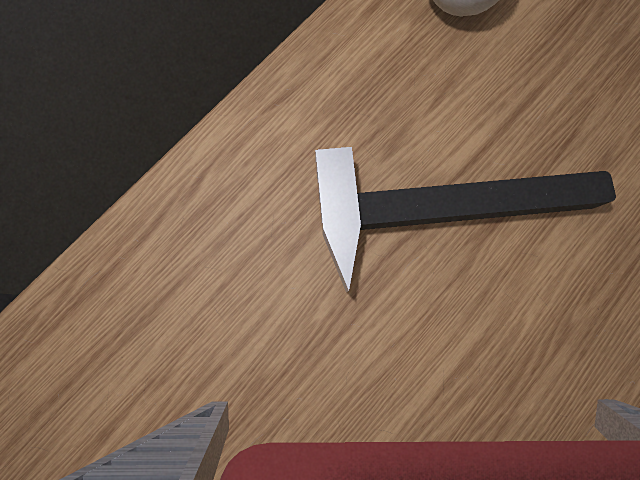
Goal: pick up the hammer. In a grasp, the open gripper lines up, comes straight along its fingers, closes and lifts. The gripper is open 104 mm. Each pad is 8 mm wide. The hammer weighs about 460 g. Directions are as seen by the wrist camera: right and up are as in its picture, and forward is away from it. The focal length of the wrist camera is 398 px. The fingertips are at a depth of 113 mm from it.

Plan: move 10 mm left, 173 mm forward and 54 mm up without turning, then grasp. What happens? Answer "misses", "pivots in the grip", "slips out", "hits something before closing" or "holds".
holds
